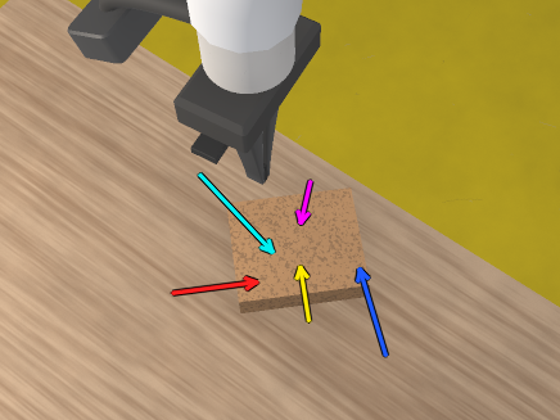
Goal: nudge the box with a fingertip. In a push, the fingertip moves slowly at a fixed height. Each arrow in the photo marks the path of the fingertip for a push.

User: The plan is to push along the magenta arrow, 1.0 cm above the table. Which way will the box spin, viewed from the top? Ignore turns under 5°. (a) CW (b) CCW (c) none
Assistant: c
